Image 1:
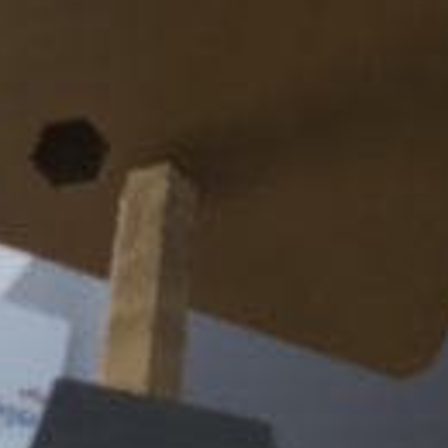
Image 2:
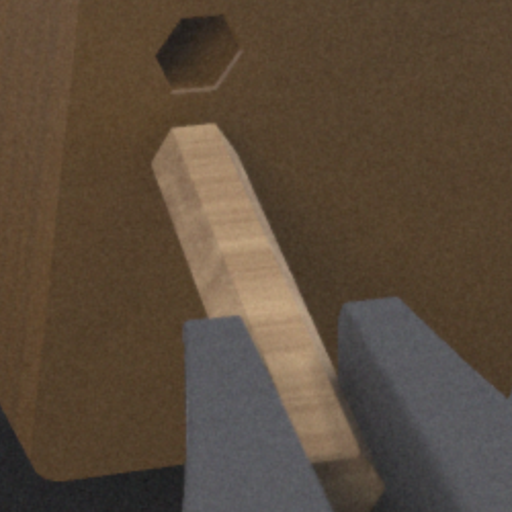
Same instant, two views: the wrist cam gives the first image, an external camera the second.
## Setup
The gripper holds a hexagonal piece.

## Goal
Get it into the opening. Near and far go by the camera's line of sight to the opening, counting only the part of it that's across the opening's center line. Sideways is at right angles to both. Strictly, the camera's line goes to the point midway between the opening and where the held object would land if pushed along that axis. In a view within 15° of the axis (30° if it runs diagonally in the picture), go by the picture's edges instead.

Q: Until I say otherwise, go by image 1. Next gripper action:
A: Tilt the hexagonal piece's tail end 5.1° right and 10.5° towards the camera, pivoting on its tip. Twist it 7.8° clockwise, as seen from its tail end. Shift the hexagonal piece 0.88 cm left and 0.36 cm towards the camera. Then push it straight in.
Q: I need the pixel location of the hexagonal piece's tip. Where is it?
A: (159, 193)
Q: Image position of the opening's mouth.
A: (71, 153)
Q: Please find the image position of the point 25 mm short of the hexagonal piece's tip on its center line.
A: (140, 368)
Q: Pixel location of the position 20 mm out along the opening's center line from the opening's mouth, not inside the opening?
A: (65, 249)
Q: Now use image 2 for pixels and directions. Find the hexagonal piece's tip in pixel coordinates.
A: (193, 157)
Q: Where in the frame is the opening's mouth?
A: (198, 54)
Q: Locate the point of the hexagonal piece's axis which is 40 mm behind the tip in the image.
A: (303, 424)
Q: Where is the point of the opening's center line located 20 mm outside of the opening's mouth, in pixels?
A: (295, 166)
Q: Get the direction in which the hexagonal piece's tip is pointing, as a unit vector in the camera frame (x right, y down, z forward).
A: [-0.11, -0.36, 0.93]
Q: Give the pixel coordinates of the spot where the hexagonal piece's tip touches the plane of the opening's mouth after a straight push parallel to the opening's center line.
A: (185, 147)
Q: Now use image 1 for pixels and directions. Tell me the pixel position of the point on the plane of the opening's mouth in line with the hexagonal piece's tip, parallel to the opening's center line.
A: (158, 185)
